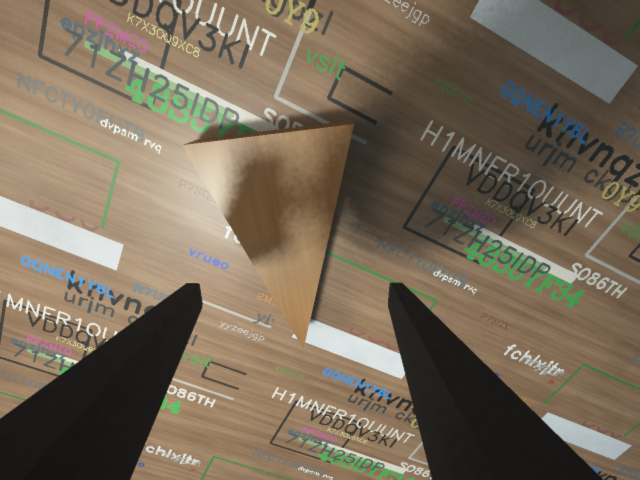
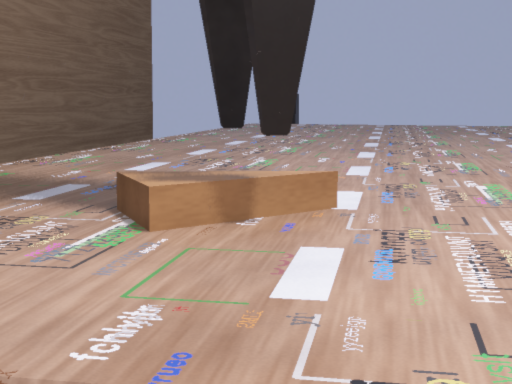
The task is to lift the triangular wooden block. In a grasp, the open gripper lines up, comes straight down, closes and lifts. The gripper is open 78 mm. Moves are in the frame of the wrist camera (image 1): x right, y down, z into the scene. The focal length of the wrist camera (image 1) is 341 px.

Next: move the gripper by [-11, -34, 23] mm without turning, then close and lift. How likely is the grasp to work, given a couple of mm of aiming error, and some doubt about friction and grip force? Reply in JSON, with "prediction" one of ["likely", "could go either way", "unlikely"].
{"prediction": "likely"}

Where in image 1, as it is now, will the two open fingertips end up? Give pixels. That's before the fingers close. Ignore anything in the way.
[194, 216] and [355, 215]
